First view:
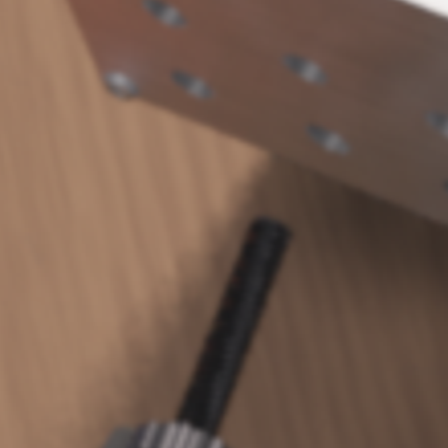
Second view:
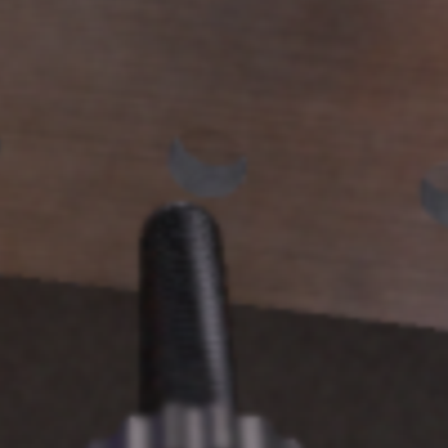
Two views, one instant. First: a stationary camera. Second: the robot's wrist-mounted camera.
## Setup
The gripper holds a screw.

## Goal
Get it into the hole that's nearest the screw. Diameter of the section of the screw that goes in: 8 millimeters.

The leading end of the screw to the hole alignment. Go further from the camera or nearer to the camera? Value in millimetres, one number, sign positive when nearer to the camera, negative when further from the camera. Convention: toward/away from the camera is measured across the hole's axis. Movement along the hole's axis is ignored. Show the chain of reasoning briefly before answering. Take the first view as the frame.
The first view: tip at [272, 227], hole at [327, 139]
The second view: tip at [180, 236], hole at [207, 163]
Let g be the gap along the axis, d the offset away from the first view's camera, and s the offset to the right in the first view
s ≈ -0.9 mm
In the first view it looks 17.8 mm out along the axis: 0.94 g + 0.34 d = 17.8
In the second view it looks 7.4 mm out along the axis: 0.51 g + 0.85 d + 0.12 s = 7.4
Solving: g = 20.1 mm, d = -3.2 mm
Answer: -3.2
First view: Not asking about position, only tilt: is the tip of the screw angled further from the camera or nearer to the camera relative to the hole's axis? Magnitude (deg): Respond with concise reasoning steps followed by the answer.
If it were straight, the screw would be seen about 72° from end-on
It's seen about 64° from end-on
Its back end leans 72 - 64 = 8° nearer to the camera, so its tip points further from the camera
Answer: further, 8°
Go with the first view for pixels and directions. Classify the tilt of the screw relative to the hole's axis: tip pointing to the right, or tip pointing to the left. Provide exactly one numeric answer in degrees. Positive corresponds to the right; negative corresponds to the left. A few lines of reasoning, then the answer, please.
Tip at [272, 227]
30 mm back along its center line: [214, 378]
If it were straight, that would be at [188, 376]
The difference has a component of 23.8 px to the right
At about 5.99 px/mm, that's 23.8 / 5.99 = 4.0 mm
Its back end leans asin(4.0 / 30) = 8° that way, so its tip points to the left
Answer: -8
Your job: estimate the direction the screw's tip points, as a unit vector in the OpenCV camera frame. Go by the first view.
[0.24, -0.81, 0.53]
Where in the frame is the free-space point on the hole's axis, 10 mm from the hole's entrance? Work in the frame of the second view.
[193, 211]
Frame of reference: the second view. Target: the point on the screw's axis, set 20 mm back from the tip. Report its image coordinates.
[185, 344]
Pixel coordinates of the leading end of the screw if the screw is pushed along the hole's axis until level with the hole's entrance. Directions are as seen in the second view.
[210, 137]
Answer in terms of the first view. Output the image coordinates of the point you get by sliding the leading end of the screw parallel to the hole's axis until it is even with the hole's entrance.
[326, 131]
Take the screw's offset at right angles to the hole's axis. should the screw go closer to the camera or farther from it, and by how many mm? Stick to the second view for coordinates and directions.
farther from the camera, 3.2 mm
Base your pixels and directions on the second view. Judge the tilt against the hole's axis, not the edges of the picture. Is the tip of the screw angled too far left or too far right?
Too far left
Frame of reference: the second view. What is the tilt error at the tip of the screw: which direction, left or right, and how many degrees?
Left, 9°
